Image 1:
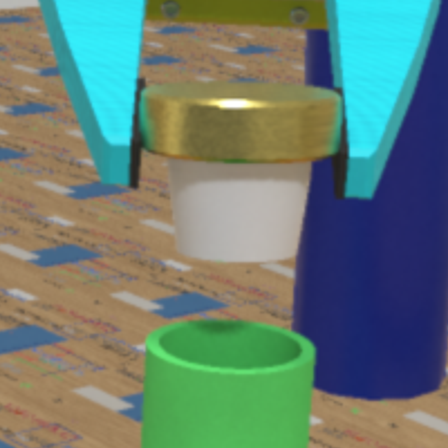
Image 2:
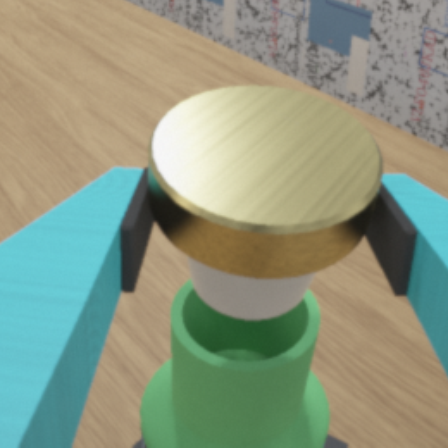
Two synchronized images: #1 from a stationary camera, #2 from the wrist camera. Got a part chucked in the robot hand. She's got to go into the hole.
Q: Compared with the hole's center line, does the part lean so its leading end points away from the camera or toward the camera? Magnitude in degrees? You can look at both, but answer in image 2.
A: 5 deg away

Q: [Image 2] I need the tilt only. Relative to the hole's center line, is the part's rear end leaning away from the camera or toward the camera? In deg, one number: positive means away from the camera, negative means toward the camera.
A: -5

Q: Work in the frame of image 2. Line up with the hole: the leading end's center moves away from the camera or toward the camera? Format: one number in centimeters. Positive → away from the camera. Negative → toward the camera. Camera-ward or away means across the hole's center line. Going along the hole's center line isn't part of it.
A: 0.59

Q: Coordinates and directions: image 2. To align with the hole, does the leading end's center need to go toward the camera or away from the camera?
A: away
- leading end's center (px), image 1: [236, 251]
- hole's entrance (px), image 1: [230, 345]
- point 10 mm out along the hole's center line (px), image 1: [232, 301]
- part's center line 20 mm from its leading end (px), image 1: [239, 159]
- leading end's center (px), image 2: [250, 272]
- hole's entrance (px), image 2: [245, 312]
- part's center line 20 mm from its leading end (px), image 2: [259, 205]
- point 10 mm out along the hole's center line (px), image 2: [248, 284]
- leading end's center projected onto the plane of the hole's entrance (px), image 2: [244, 330]
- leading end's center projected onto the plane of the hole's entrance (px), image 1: [231, 336]
